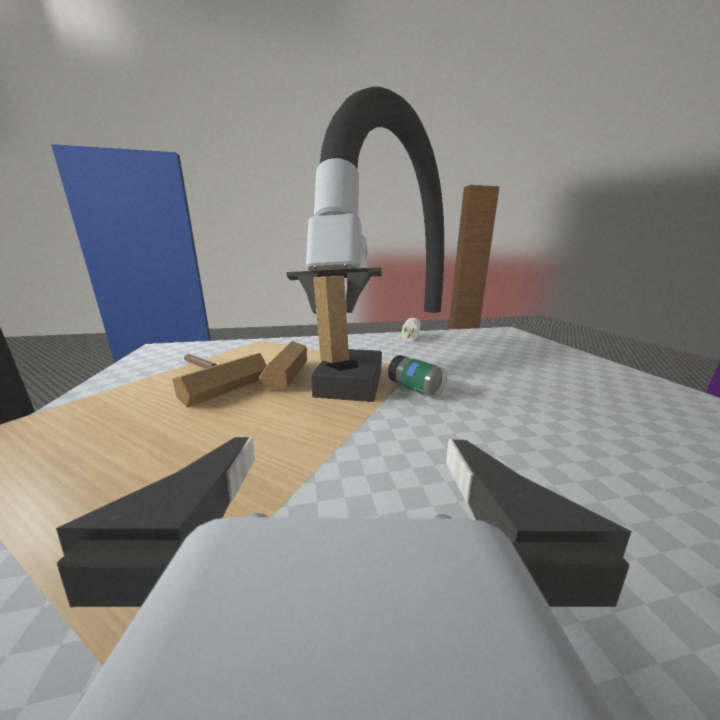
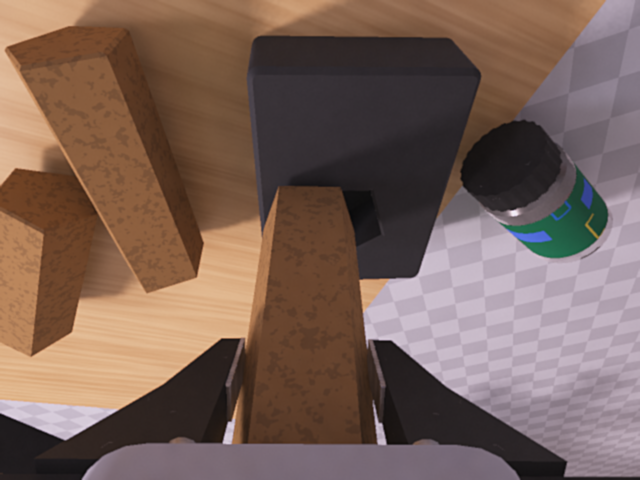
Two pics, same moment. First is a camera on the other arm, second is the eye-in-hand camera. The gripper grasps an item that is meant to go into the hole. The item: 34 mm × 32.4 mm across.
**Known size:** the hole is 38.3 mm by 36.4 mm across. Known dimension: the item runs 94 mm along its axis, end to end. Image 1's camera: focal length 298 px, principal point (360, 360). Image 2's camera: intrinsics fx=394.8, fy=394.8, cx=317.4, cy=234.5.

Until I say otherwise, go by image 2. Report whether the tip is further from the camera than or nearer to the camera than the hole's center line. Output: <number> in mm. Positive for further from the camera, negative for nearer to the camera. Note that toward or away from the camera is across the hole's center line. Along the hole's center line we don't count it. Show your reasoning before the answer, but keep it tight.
Image 2: tip at (309, 217), hole at (335, 225)
Image 1: tip at (335, 359), hole at (343, 364)
Let g be the gap along the axis, d the offset away from image 2's camera, and s the offset to the right in image 2
s ≈ -9.6 mm
In image 2 it looks -4.3 mm out along the axis: 0.69 g + 0.73 d + 0.03 s = -4.3
In image 1 it looks 6.0 mm out along the axis: 0.94 g - 0.35 d - 0.03 s = 6.0
Solving: g = 3.0 mm, d = -8.3 mm
So: -8.3
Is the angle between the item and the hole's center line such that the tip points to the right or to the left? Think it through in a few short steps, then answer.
Tip at (309, 217)
50 mm back along its center line: (307, 333)
If it were straight, that would be at (317, 337)
The difference has a component of 9.8 px to the left
At about 3.63 px/mm, that's 9.8 / 3.63 = 2.7 mm
Its rear end leans asin(2.7 / 50) = 3° that way, so its tip points to the right
So: Right
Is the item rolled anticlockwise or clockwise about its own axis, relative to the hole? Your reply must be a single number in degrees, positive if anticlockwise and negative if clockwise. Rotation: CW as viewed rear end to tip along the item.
0
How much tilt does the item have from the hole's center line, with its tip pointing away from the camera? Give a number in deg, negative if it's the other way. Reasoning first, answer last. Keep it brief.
If it were straight, the item would be seen about 42° from end-on
It's seen about 39° from end-on
Its rear end leans 42 - 39 = 3° nearer to the camera, so its tip points further from the camera
So: 3
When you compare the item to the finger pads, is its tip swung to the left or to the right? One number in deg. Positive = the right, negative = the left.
0
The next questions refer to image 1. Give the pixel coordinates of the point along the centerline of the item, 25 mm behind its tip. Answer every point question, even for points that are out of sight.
(334, 338)
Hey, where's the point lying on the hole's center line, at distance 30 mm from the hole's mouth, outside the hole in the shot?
(343, 339)
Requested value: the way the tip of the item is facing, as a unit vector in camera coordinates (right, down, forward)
[0.05, 0.96, 0.29]
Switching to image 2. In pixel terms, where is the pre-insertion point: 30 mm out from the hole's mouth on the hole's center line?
(344, 286)
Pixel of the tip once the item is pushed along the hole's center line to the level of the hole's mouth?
(308, 212)
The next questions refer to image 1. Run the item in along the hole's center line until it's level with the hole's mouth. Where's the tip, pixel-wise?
(335, 361)
